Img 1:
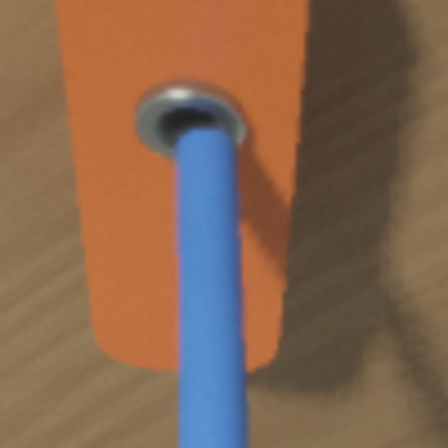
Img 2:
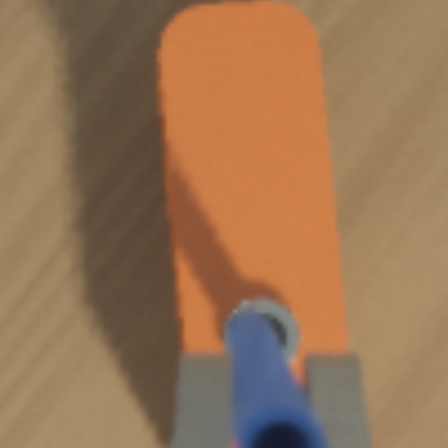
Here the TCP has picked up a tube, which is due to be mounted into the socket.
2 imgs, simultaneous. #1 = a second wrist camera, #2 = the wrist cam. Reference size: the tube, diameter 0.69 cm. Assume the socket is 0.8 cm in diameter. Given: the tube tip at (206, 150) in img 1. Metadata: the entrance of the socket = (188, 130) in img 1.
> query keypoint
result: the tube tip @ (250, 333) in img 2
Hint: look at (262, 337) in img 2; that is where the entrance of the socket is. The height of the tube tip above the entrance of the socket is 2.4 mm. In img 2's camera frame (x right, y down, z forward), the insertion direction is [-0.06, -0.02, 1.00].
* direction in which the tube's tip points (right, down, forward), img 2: [0.00, -0.12, 0.99]
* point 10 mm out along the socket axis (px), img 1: (184, 192)
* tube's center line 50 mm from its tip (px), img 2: (257, 360)
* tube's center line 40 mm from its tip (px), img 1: (213, 416)
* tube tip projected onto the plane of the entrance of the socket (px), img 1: (207, 135)
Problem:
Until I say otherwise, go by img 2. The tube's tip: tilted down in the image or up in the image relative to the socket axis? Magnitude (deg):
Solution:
up, 6°
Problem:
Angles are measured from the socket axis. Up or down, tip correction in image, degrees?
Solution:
Down 6°
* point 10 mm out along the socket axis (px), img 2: (268, 335)
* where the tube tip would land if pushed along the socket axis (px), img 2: (249, 333)
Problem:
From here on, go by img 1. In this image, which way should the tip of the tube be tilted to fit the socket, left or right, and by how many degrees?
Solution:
Right, 4 degrees
